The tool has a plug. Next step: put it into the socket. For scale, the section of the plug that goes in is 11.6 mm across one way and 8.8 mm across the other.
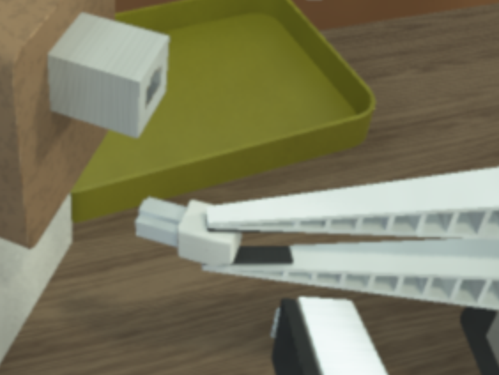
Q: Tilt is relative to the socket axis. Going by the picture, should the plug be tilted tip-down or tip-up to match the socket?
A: tip-up
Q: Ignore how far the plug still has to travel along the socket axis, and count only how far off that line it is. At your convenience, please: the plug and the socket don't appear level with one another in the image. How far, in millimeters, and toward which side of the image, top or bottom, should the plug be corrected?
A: Toward the top, 41.6 mm
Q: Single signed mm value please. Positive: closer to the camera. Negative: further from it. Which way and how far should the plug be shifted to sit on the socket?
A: 12.3
